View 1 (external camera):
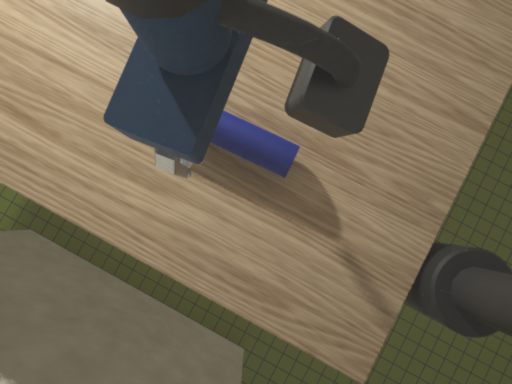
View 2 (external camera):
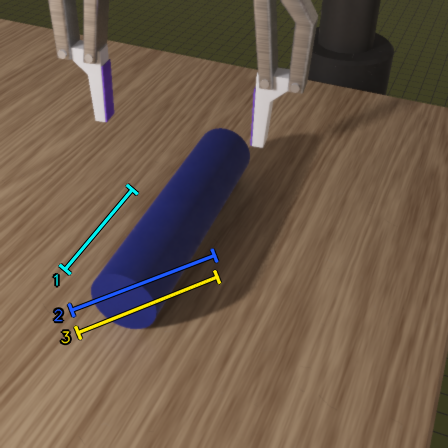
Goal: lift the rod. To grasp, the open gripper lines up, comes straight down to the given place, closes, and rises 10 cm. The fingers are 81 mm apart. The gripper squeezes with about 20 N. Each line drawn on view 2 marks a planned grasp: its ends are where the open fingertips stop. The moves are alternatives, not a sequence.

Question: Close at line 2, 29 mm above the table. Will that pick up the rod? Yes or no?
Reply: No

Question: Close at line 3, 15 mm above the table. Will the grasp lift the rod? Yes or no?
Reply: No

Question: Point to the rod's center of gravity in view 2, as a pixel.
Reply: (181, 216)
